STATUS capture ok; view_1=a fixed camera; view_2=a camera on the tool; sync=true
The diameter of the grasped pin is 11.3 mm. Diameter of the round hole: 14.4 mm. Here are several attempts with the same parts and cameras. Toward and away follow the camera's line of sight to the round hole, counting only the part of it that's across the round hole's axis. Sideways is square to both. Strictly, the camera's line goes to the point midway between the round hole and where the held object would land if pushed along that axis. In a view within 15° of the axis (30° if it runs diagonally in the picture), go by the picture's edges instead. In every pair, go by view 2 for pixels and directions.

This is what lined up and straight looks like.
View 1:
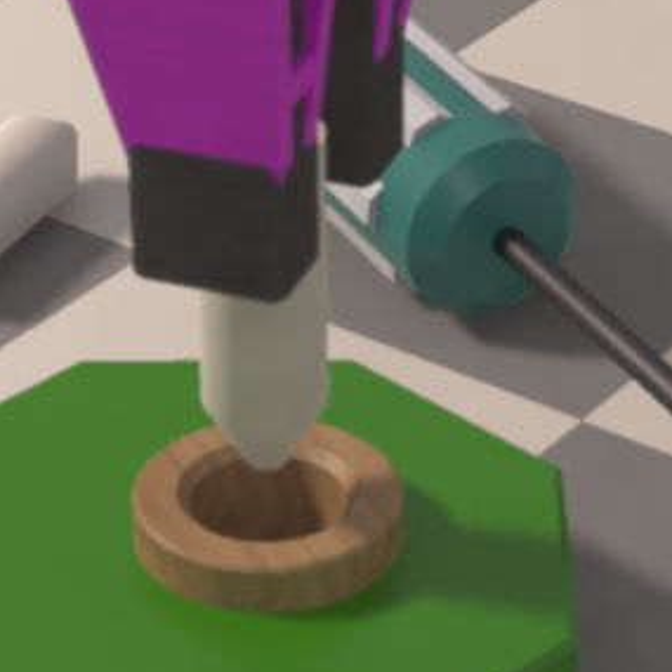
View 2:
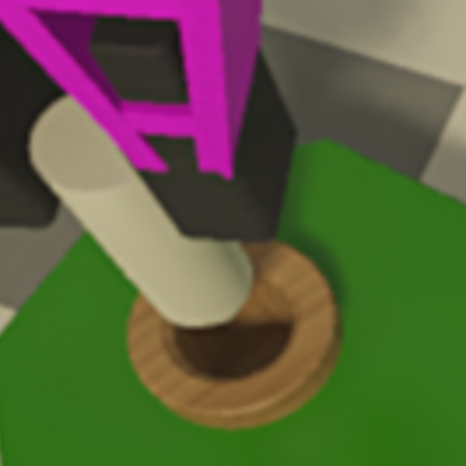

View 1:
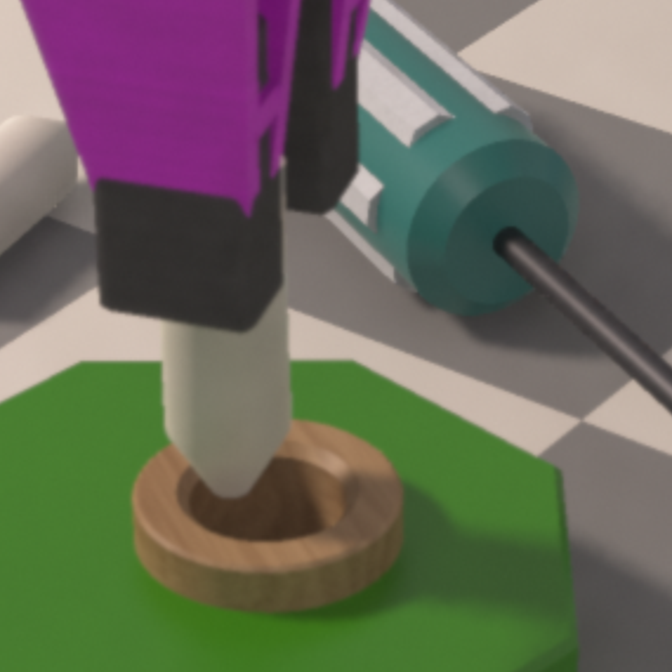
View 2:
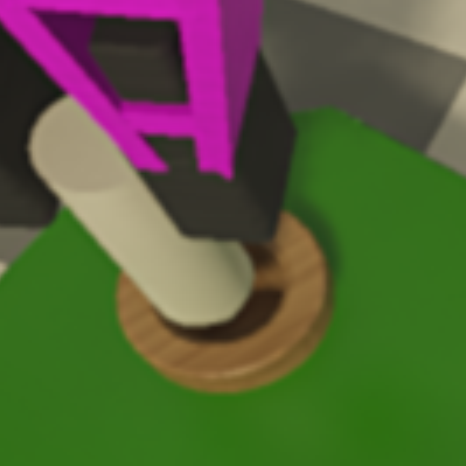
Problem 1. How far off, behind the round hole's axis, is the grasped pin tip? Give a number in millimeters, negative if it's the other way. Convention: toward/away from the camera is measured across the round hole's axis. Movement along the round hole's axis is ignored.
-3.0
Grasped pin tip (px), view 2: [222, 307]
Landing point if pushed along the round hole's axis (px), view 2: [223, 307]

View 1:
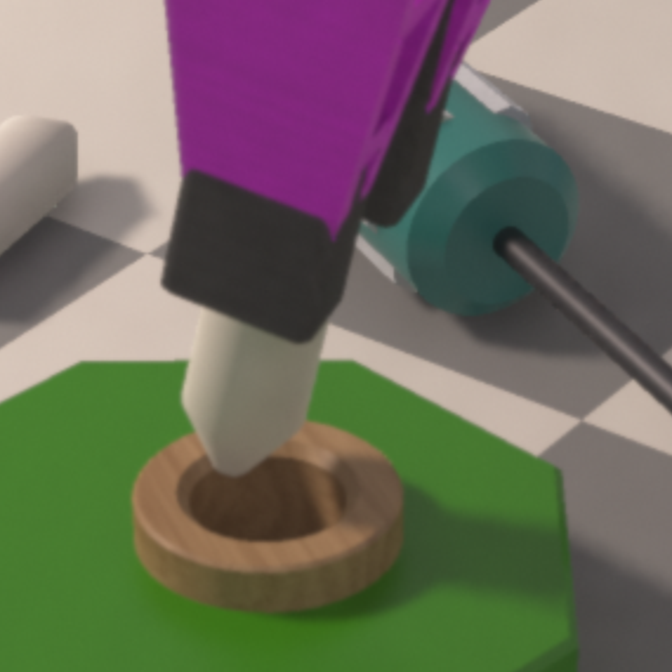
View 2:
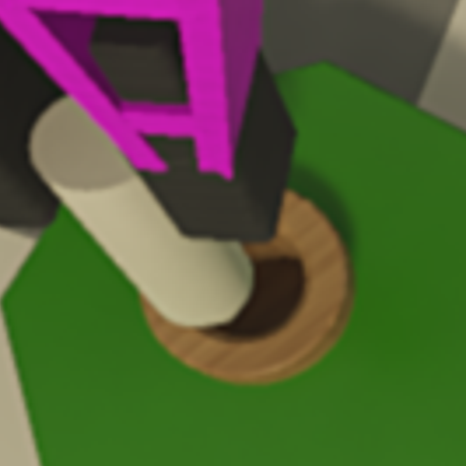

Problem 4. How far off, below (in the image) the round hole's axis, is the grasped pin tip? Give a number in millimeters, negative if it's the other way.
4.2
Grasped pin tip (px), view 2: [221, 308]
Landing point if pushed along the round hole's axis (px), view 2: [224, 310]

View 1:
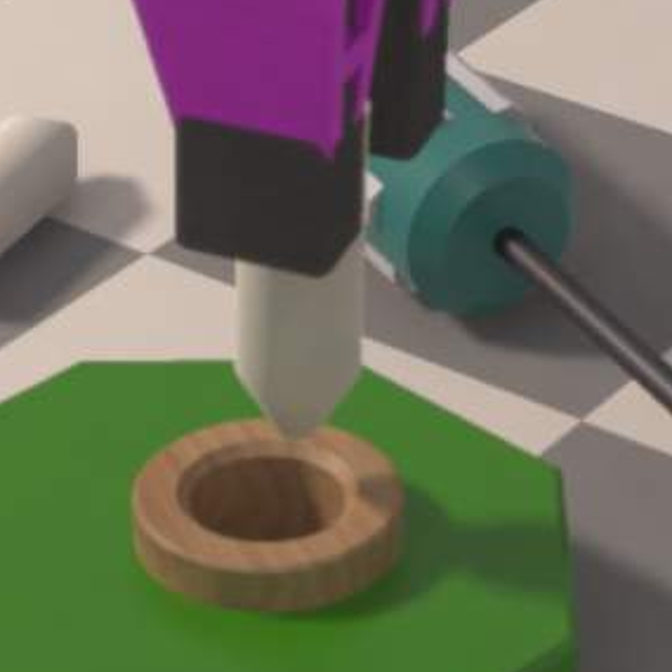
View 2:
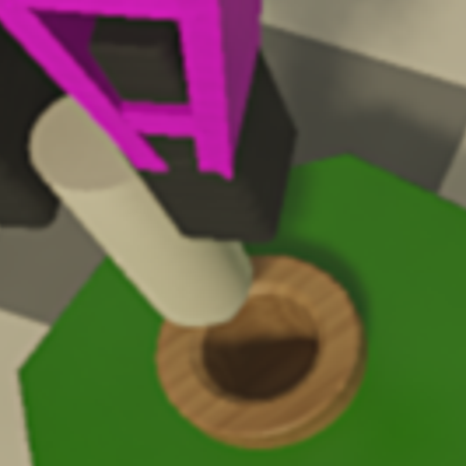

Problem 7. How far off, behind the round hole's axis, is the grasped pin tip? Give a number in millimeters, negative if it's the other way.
3.3
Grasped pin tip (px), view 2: [221, 308]
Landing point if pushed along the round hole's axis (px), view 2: [237, 327]
